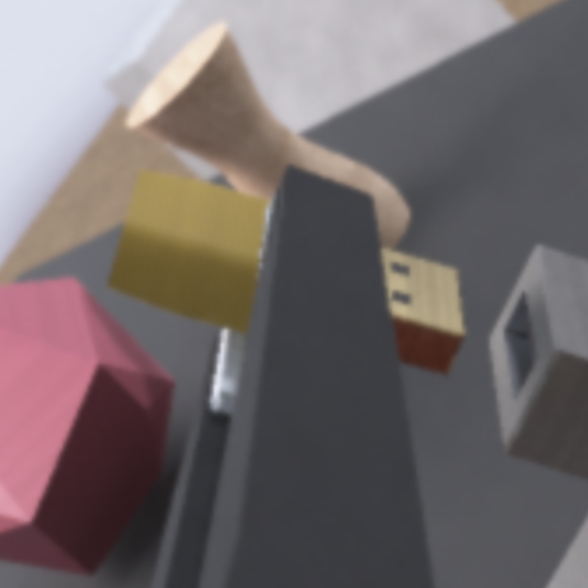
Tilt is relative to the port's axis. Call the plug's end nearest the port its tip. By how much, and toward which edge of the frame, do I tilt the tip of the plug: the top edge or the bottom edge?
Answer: 2° toward the bottom edge
